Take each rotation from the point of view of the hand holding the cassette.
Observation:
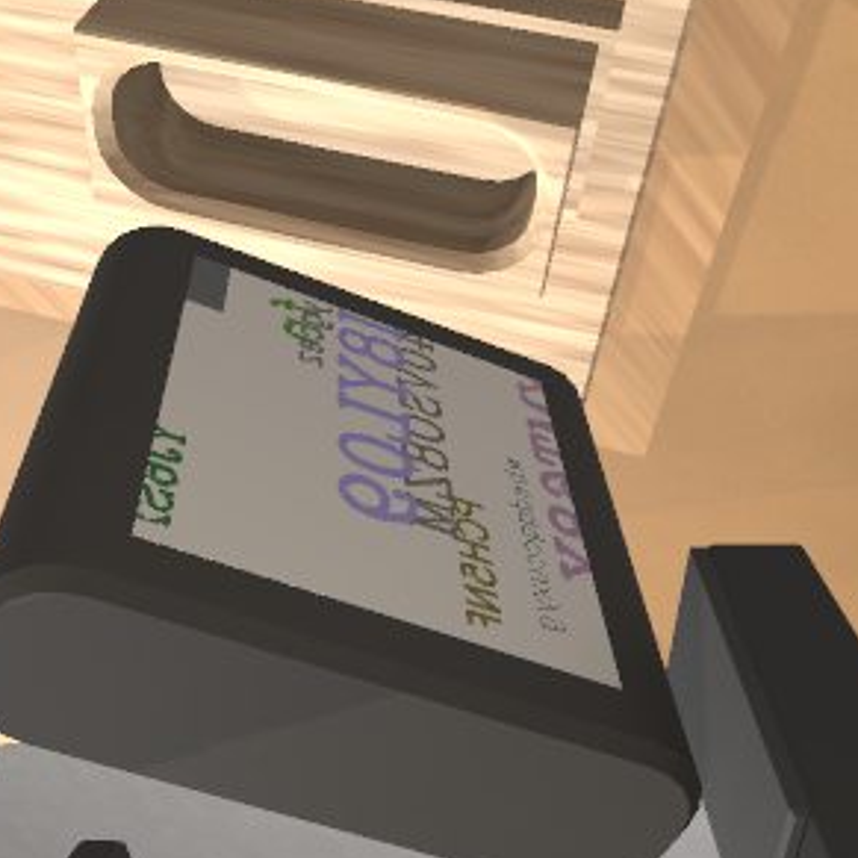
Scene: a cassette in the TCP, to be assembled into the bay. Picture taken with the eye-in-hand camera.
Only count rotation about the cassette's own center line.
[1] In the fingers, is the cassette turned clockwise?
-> yes
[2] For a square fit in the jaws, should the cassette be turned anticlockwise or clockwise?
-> anticlockwise
